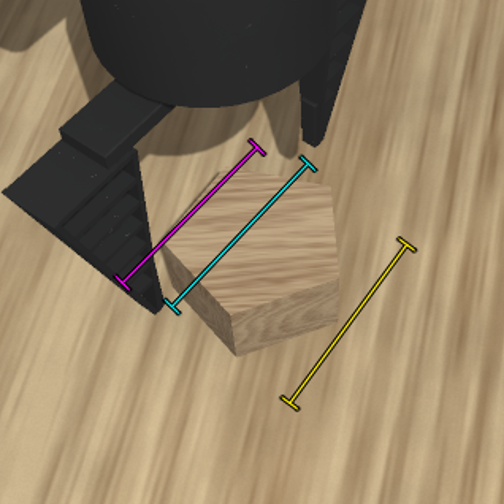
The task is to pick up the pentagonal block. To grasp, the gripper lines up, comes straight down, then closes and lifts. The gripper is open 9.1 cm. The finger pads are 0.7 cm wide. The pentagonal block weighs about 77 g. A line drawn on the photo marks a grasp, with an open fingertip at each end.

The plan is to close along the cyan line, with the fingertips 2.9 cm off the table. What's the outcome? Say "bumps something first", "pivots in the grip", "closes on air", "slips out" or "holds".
holds
